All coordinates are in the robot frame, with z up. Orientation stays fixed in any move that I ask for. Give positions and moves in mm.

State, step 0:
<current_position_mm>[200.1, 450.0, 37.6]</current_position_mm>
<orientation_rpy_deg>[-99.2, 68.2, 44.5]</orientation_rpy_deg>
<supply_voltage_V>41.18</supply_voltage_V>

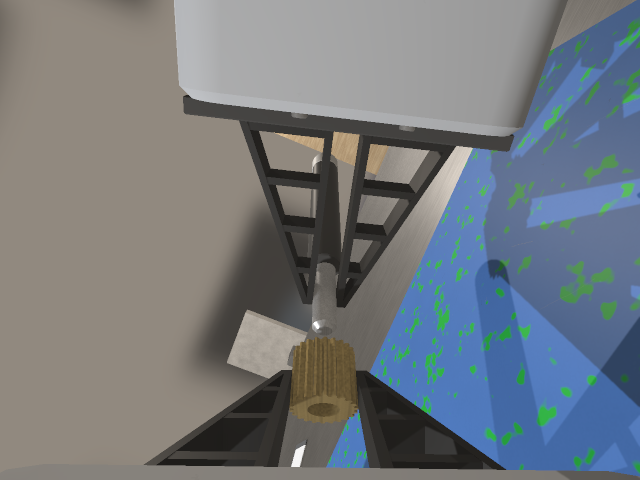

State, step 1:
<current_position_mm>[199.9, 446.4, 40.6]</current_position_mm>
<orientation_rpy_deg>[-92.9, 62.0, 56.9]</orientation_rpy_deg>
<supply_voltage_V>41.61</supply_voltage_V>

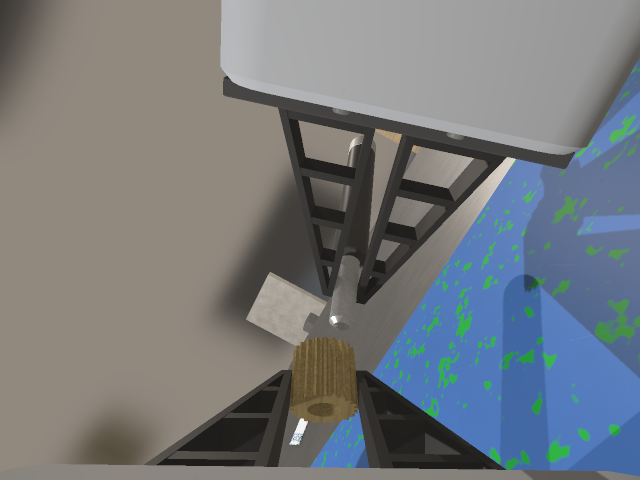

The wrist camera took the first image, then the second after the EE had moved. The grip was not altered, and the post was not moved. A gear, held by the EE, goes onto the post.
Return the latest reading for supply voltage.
41.61 V

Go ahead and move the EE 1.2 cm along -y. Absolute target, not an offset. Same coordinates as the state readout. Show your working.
Now at [199.9, 446.4, 40.6]
Move by [0.0, -12.0, 0.0]
x: 199.9 + 0.0 = 199.9
y: 446.4 - 12.0 = 434.4
z: 40.6 + 0.0 = 40.6
=> [199.9, 434.4, 40.6]

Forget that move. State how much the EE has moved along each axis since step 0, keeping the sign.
[-0.2, -3.6, 3.0]
